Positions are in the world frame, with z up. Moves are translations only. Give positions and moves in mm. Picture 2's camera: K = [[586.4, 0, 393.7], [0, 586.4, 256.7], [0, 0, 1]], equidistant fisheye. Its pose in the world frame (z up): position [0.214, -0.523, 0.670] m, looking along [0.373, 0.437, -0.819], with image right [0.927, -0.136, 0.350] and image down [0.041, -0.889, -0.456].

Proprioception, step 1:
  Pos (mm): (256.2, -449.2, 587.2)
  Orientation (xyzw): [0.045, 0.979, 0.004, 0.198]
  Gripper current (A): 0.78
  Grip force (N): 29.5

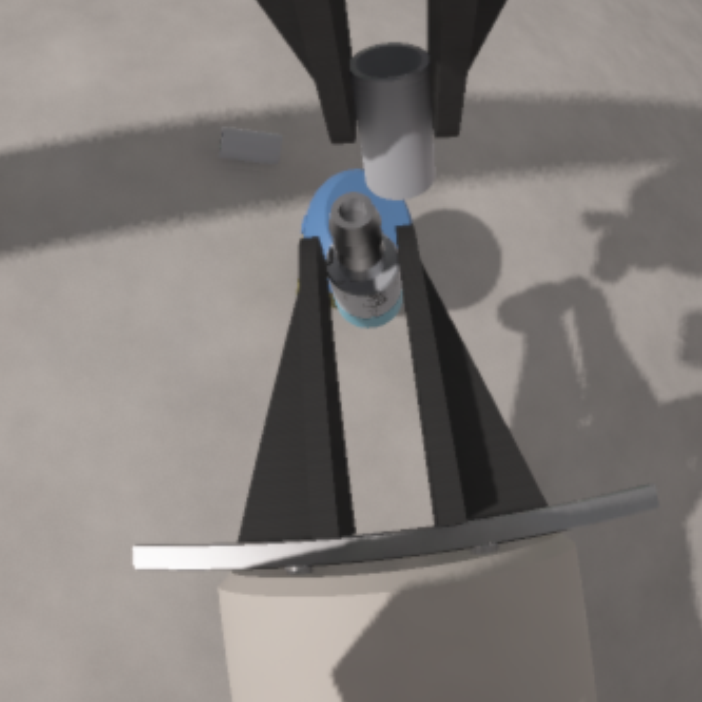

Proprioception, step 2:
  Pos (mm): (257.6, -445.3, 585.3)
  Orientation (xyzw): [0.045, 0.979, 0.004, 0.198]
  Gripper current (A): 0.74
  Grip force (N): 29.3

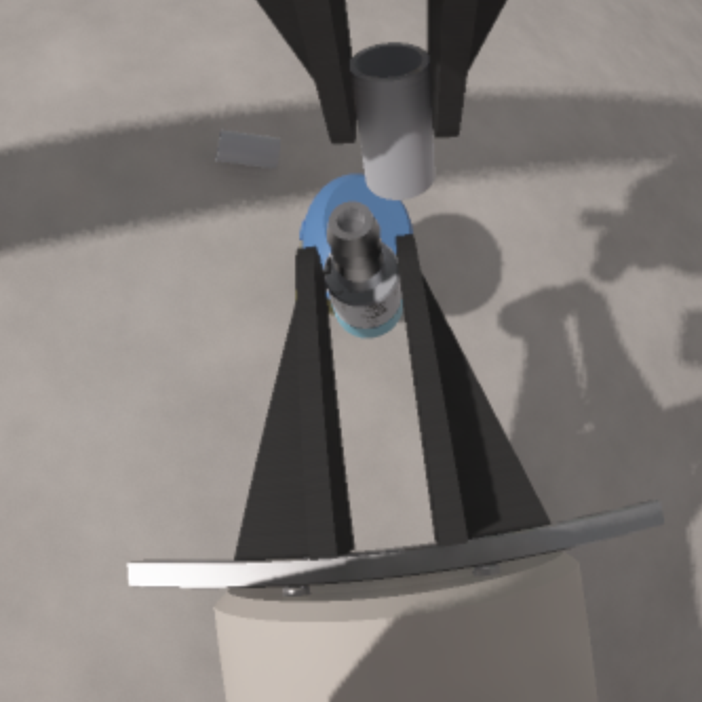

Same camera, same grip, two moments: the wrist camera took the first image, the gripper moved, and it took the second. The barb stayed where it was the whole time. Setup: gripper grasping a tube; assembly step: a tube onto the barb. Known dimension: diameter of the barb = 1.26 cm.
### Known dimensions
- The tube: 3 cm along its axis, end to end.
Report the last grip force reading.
29.3 N
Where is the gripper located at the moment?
(257.6, -445.3, 585.3)
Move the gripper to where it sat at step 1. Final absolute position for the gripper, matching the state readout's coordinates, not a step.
(256.2, -449.2, 587.2)
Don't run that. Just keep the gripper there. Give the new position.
(257.6, -445.3, 585.3)
